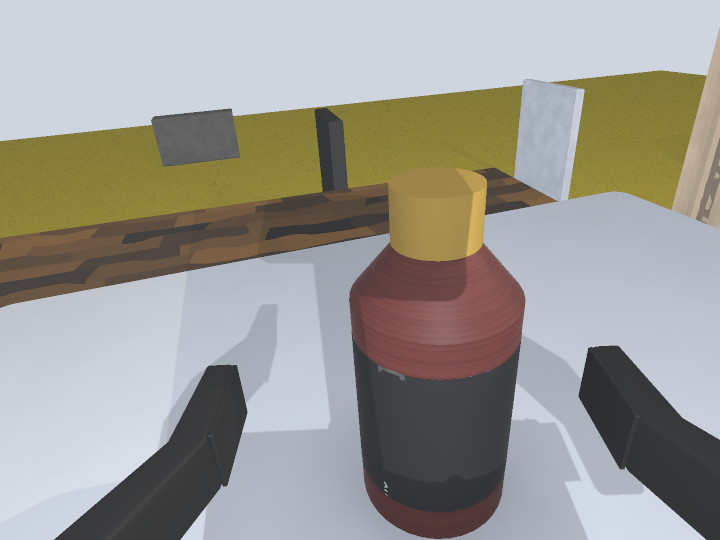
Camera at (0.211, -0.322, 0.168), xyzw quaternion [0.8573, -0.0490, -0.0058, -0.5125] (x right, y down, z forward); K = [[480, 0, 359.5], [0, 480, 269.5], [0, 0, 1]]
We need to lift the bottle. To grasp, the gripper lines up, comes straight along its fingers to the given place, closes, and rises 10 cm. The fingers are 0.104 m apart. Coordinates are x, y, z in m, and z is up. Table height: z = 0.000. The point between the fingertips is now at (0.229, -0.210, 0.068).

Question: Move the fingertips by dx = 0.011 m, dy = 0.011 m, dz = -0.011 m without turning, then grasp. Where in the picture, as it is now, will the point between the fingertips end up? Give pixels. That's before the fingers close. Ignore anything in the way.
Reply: (439, 379)

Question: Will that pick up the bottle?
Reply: Yes
